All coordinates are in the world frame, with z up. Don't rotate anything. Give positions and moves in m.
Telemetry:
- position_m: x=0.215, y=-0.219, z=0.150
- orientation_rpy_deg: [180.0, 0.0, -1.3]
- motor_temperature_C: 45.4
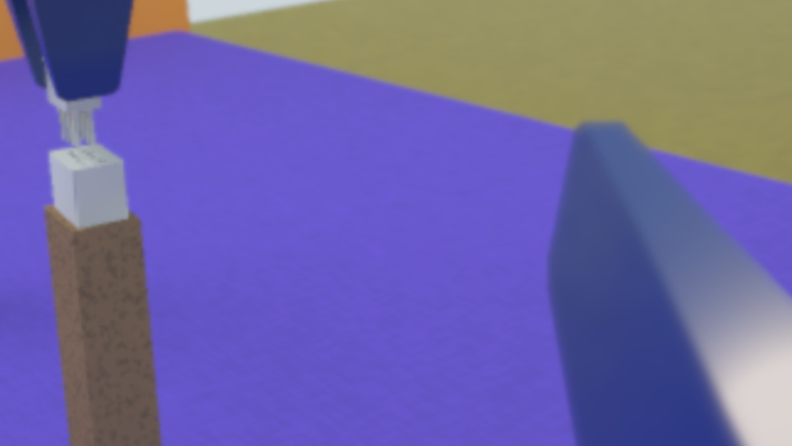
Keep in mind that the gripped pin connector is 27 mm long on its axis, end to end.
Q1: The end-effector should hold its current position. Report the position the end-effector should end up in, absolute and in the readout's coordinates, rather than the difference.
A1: x=0.215, y=-0.219, z=0.150
